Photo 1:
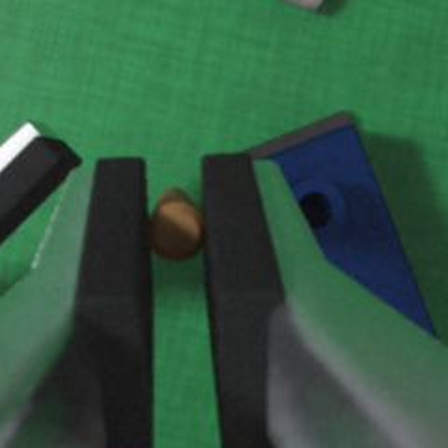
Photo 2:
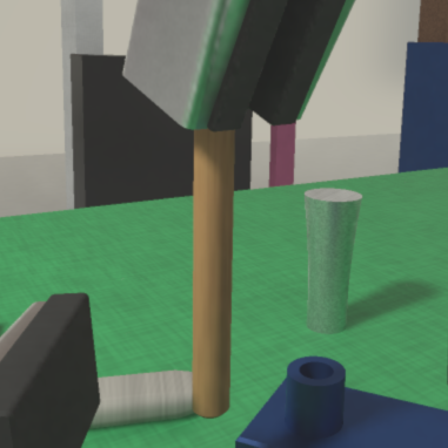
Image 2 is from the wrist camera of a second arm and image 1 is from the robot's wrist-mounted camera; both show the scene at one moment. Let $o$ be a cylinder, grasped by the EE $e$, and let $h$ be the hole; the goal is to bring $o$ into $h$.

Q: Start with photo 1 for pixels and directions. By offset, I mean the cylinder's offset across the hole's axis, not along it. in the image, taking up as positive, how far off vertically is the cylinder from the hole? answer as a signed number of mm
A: +1.6 mm
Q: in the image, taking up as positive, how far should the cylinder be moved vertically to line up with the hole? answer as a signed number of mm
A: -1.6 mm
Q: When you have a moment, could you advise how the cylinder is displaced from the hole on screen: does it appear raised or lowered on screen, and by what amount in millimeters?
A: Raised, 1.6 mm
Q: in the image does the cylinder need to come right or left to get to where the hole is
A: right
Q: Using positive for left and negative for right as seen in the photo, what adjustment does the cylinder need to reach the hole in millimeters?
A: -29.8 mm
